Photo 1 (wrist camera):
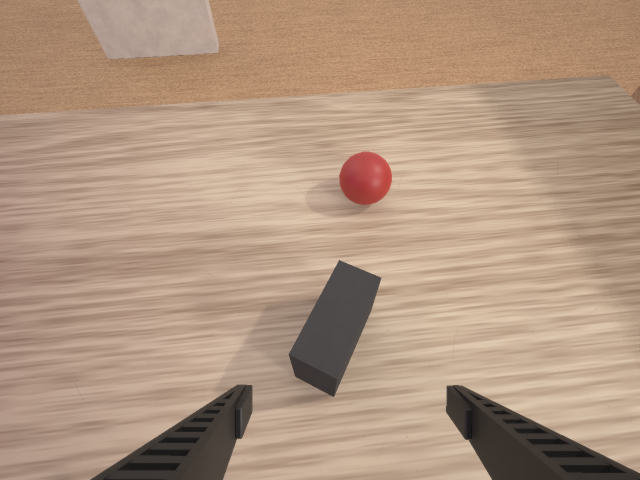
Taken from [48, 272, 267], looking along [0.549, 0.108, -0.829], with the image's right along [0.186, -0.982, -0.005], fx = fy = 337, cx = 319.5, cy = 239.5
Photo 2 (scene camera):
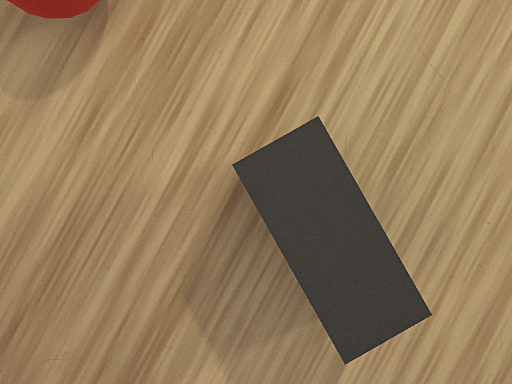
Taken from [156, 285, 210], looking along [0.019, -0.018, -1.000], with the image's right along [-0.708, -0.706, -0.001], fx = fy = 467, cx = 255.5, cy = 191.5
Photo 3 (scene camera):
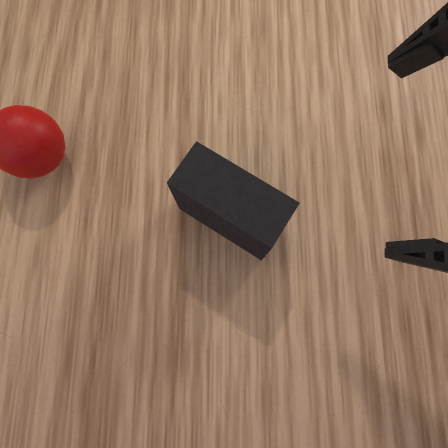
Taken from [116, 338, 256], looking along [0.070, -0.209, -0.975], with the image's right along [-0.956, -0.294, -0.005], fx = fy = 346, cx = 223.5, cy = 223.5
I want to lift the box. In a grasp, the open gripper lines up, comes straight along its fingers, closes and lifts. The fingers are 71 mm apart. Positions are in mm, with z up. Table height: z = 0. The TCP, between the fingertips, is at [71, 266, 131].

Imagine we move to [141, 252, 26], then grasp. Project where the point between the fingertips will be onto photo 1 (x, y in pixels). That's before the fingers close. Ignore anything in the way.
[370, 324]

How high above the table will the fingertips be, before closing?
26 mm

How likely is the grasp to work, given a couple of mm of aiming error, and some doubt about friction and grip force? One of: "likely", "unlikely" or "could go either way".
unlikely

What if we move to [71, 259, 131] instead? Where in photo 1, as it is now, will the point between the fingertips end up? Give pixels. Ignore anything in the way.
[367, 400]

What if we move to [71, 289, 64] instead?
[298, 411]

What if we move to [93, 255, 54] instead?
[363, 383]

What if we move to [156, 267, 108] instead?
[364, 242]
